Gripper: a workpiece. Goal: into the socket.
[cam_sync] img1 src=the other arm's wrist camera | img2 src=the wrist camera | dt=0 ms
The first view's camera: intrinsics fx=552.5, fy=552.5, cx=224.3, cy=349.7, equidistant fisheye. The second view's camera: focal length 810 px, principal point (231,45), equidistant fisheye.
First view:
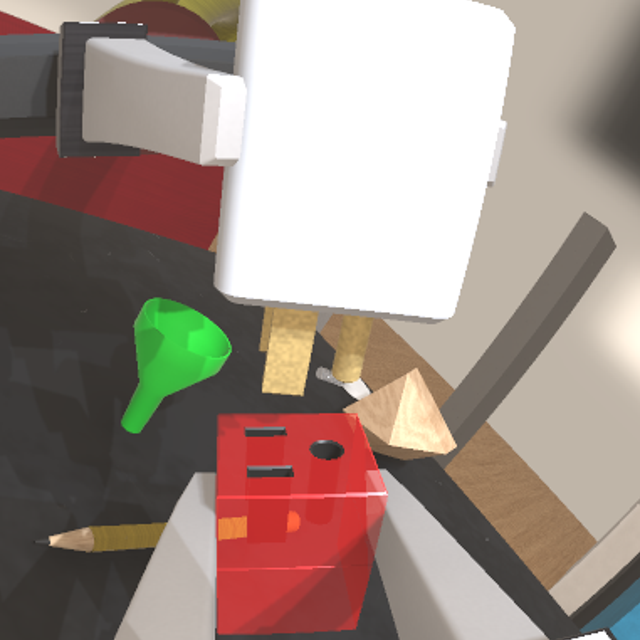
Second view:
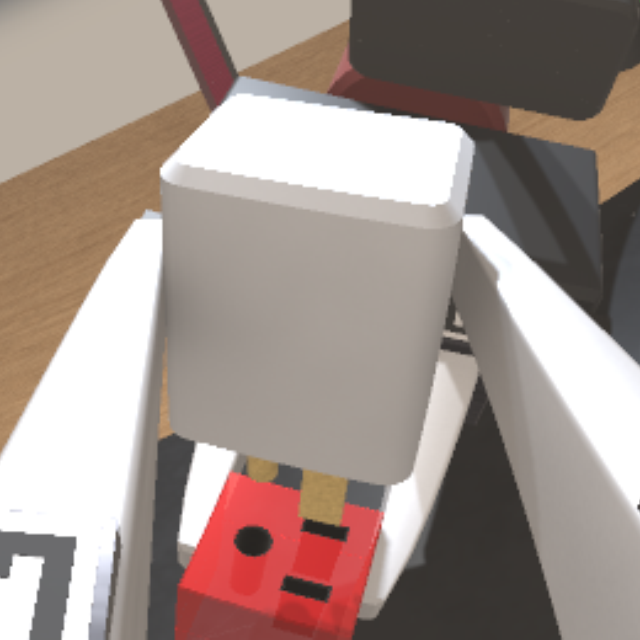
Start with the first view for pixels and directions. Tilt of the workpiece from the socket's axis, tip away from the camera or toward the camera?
away
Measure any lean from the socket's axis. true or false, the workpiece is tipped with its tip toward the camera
false
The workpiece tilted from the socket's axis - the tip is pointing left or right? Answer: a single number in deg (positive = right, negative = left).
-6
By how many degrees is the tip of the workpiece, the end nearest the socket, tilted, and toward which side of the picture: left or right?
6° to the left
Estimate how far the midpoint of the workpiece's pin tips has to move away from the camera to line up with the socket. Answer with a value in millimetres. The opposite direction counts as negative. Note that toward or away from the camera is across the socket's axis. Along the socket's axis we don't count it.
3
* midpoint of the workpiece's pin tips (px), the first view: (310,374)
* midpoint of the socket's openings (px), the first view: (295,450)
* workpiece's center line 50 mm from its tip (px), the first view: (363,56)
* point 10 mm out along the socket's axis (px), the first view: (299,403)
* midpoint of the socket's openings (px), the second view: (286,550)
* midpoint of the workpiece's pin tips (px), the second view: (298,482)
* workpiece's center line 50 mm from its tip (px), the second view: (322,211)
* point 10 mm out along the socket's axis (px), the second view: (294,521)
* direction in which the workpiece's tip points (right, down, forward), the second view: [-0.01, 0.95, 0.32]
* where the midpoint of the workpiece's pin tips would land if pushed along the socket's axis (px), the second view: (285,536)
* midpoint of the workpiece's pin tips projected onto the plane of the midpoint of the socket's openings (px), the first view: (303,459)
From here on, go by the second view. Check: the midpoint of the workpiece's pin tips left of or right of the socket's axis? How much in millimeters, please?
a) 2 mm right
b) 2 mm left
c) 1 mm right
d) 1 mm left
d
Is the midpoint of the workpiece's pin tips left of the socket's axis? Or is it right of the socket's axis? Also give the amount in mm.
left, 1 mm
